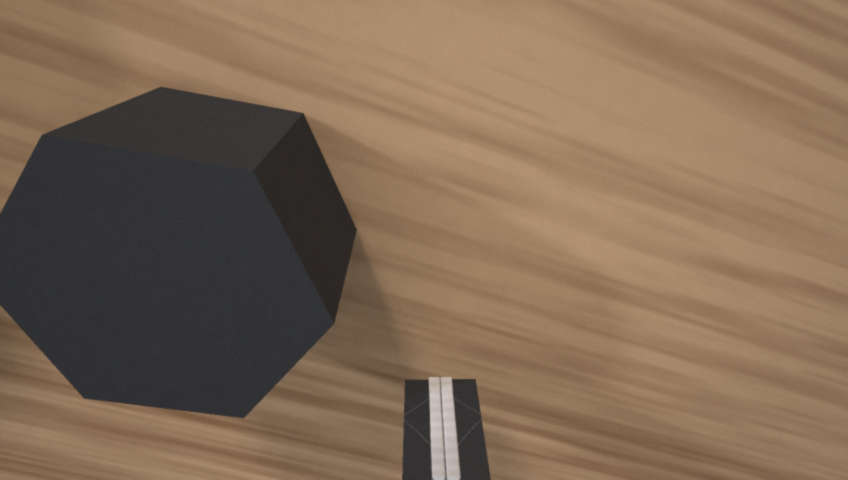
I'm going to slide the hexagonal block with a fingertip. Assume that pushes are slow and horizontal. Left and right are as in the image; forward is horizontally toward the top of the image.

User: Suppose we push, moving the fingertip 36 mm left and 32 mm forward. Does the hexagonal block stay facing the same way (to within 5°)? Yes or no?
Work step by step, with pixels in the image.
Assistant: The push goes from [439, 398] to [257, 280].
In the image, it goes mostly left.
The center of mass is at [200, 246].
The push's line passes through the center of mass.
Pushing left, through the center of mass, slides it with almost no turn.
Answer: Yes
